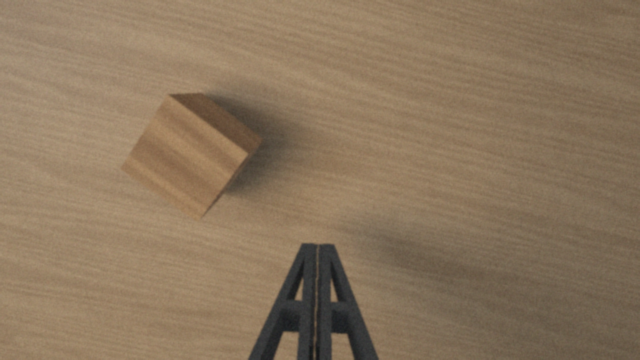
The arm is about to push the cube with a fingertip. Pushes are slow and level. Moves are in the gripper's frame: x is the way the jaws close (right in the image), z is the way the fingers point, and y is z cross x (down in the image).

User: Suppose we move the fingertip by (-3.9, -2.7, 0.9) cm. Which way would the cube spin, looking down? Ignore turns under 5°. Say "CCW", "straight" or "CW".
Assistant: straight

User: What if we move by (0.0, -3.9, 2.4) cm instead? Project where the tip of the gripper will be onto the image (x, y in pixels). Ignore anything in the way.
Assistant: (321, 129)

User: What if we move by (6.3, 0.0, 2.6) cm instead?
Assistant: (461, 212)

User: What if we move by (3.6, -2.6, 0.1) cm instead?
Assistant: (426, 198)
